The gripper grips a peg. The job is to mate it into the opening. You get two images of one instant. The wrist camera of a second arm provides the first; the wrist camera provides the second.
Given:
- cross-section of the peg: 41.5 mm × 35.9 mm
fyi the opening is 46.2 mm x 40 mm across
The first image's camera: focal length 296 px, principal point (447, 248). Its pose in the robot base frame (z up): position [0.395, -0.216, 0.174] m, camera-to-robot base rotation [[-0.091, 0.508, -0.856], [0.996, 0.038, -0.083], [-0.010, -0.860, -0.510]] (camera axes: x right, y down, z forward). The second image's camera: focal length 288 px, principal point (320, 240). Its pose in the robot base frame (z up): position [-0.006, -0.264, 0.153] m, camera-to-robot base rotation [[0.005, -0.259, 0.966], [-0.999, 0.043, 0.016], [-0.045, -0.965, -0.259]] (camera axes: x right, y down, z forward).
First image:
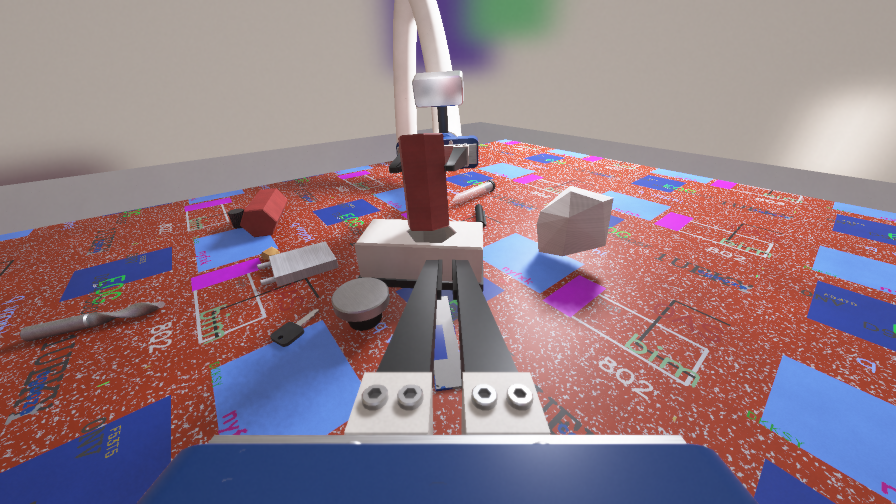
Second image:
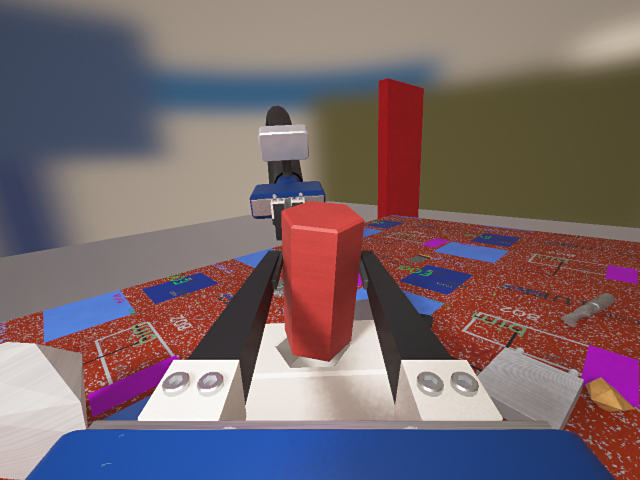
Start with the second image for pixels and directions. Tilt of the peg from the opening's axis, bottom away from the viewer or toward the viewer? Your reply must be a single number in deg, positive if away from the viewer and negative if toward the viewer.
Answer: +12
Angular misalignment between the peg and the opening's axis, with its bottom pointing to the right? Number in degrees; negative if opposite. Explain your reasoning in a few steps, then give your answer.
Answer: Bottom at (317, 336)
50 mm back along its center line: (320, 266)
If it were straight, that would be at (312, 258)
The difference has a component of 6.2 px to the right
At about 1.82 px/mm, that's 6.2 / 1.82 = 3.4 mm
Its tail end leans asin(3.4 / 50) = 4° that way, so its bottom points to the left
=> -4
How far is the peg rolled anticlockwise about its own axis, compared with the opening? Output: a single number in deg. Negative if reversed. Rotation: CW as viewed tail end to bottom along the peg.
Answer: -11
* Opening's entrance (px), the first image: (431, 231)
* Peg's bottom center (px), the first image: (428, 226)
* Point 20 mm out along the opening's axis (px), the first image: (430, 212)
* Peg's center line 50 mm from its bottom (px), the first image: (423, 171)
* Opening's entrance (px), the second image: (313, 343)
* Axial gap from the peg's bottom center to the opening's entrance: 5.6 mm
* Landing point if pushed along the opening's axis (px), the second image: (317, 344)
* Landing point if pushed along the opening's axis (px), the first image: (428, 231)
